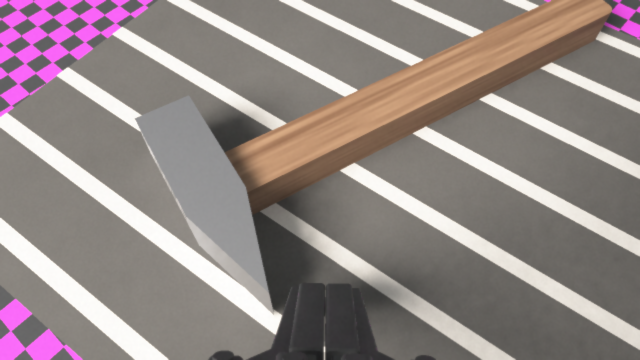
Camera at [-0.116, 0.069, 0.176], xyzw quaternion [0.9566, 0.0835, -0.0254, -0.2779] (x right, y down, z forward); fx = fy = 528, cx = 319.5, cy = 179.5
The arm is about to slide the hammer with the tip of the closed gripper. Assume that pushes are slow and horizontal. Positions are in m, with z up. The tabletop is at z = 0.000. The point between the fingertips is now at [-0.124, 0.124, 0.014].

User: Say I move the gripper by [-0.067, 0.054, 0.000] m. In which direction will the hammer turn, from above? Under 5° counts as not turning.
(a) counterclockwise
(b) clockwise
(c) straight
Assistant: b

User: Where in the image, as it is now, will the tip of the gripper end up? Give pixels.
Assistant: [176, 140]
